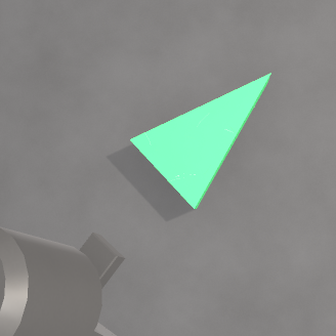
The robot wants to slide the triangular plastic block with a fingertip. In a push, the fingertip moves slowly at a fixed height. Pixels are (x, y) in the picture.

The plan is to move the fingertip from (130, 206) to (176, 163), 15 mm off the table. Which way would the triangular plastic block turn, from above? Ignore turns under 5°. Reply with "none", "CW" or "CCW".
none
